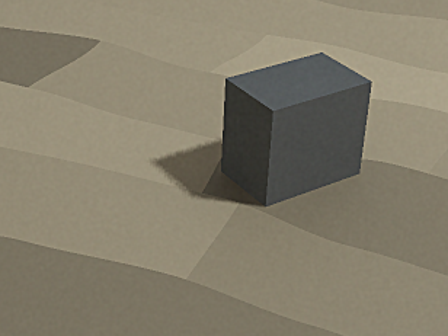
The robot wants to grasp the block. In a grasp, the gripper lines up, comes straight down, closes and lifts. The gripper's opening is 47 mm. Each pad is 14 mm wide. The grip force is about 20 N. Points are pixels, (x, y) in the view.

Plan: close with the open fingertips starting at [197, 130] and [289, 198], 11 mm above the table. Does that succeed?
Yes.
